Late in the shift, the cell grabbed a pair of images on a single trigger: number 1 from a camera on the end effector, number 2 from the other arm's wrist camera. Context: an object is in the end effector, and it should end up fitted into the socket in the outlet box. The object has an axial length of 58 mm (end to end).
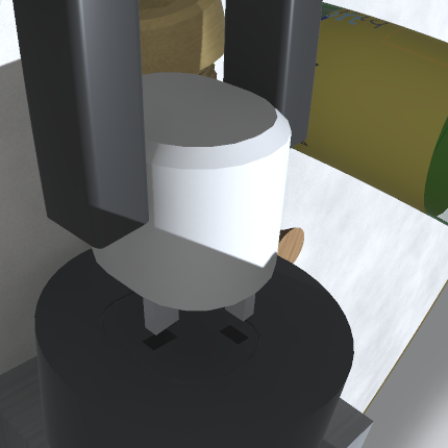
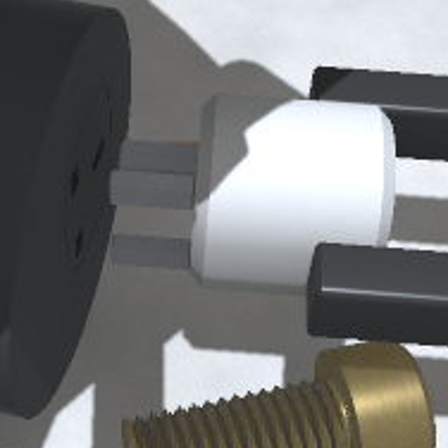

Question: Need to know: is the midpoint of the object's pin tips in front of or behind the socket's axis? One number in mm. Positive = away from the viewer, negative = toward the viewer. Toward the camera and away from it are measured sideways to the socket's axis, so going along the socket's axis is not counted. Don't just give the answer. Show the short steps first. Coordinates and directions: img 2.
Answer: Img 2: tip at (116, 184), socket at (89, 179)
Img 1: tip at (183, 310), socket at (180, 327)
Let g be the gap along the axis, d the offset away from img 2's camera, and s the offset downward in img 2
s ≈ -0.1 mm
In img 2 it looks 5.9 mm out along the axis: 0.98 g + 0.2 d = 5.9
In img 1 it looks 0.2 mm across the axis (right is positive): -1.0 d + 0.05 s = 0.2
Solving: g = 6.1 mm, d = -0.2 mm
=> -0.2

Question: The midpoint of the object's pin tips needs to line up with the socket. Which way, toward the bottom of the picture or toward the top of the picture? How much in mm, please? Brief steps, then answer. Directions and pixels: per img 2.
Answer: Tip at (116, 184), socket at (89, 179)
Gap along the axis ≈ 6.1 mm
Pushed straight in, it lands at (89, 179)
Its miss has a component of 0.5 px toward the top of the picture
Scale that way ≈ 4.55 px/mm
Offset = 0.5 / 4.55 = 0.1 mm
=> 0.1 mm down

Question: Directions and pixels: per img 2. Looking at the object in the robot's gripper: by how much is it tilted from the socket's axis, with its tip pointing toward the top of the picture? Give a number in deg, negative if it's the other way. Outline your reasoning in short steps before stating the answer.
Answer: Tip at (116, 184)
50 mm back along its center line: (343, 201)
If it were straight, that would be at (342, 229)
The difference has a component of 28.0 px toward the top of the picture
At about 4.62 px/mm, that's 28.0 / 4.62 = 6.1 mm
Its rear end leans asin(6.1 / 50) = 7° that way, so its tip points toward the bottom of the picture
=> -7

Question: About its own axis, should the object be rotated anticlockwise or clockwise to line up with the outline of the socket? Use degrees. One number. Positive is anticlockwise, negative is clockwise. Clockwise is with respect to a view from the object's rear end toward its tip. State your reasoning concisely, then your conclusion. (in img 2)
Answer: Across its tip, its midline runs from (109, 226) to (121, 144)
Matched to the socket, that would run from (109, 226) to (121, 144)
So it's rolled about 0°
=> 0

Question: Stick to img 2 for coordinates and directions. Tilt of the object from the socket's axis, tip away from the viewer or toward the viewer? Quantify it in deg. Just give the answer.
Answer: 5 deg toward

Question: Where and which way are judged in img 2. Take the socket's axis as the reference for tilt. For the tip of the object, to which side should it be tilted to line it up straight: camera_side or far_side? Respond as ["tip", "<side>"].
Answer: ["tip", "far_side"]
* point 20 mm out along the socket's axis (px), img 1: (188, 265)
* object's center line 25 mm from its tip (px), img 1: (182, 232)
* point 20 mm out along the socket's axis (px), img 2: (177, 197)
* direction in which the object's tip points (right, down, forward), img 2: [-1.00, -0.08, 0.01]
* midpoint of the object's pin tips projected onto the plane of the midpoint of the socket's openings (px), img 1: (180, 328)

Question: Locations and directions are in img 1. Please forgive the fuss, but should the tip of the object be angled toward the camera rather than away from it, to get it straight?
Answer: Yes

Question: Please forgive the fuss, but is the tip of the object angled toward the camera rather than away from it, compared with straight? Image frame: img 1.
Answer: No
